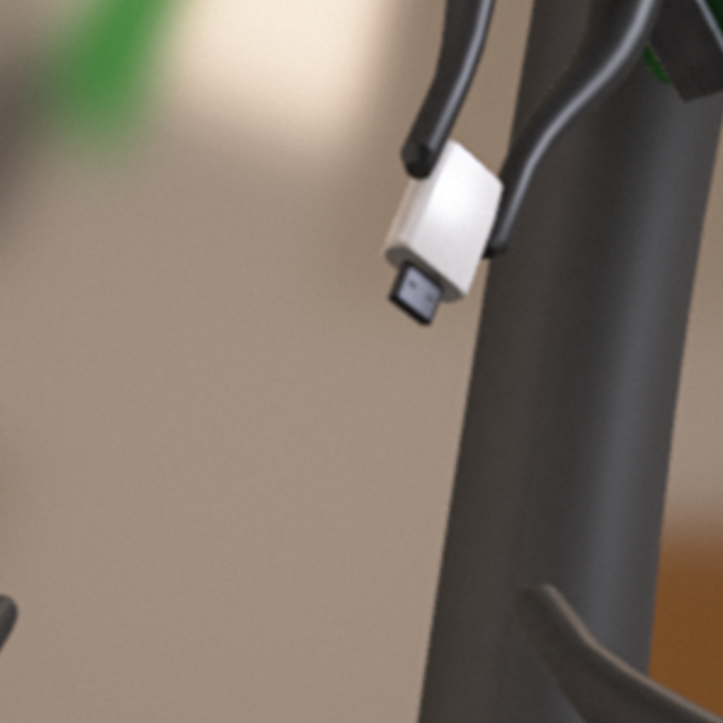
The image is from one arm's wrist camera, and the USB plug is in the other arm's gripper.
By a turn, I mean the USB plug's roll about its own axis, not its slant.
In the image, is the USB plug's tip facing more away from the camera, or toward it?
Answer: Toward
